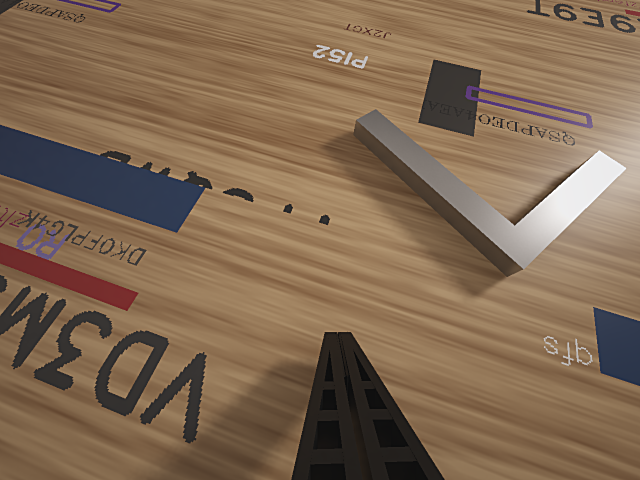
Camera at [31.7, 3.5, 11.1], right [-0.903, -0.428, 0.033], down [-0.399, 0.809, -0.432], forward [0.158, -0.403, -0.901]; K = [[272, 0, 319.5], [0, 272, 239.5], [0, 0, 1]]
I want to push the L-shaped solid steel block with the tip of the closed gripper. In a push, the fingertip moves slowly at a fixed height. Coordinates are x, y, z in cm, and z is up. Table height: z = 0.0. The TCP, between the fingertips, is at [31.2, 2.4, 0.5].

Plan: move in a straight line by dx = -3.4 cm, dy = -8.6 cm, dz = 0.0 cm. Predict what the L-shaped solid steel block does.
It slides along with almost no turn.

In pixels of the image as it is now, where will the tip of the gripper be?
[476, 203]
